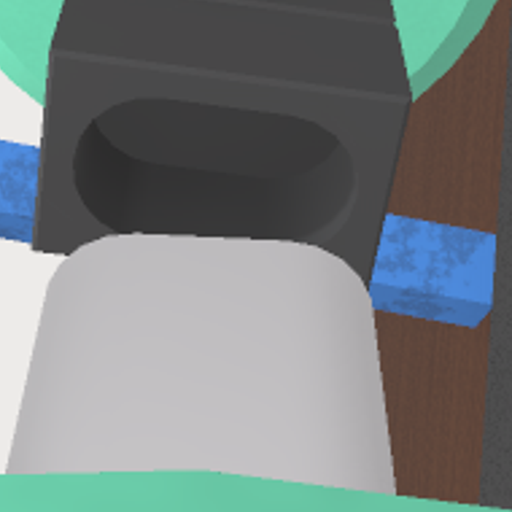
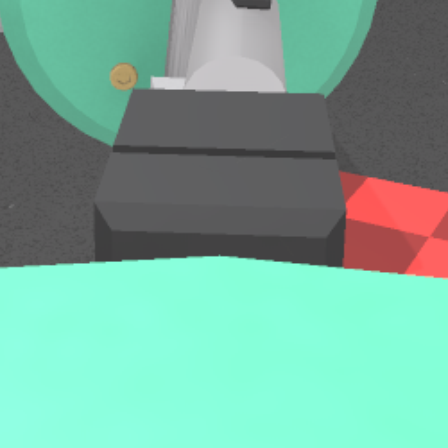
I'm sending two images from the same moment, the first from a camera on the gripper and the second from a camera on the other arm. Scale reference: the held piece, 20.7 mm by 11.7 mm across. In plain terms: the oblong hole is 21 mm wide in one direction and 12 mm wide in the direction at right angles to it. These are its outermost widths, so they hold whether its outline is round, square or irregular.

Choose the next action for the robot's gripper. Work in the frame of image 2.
Twist the held piece 5° clockwise, as seen from its back end. Then push it straight in.
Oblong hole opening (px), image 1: (214, 179)
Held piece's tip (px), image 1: (208, 316)
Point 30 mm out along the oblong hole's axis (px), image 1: (201, 444)
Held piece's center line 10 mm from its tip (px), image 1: (203, 417)
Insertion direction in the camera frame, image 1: [0.04, -0.48, 0.88]
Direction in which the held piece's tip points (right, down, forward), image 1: [0.04, -0.48, 0.88]
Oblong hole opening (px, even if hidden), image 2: (225, 219)
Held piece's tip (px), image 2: (229, 144)
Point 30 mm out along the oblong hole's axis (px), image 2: (232, 104)
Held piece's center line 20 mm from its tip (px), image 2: (233, 83)
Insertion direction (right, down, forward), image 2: [-0.04, 0.29, -0.96]
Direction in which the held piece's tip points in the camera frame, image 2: [-0.04, 0.29, -0.96]
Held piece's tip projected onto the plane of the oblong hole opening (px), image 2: (225, 220)
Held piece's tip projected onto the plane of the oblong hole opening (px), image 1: (215, 179)
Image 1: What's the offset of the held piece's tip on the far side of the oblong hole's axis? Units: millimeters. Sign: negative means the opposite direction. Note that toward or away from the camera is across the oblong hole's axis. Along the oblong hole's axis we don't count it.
0.0
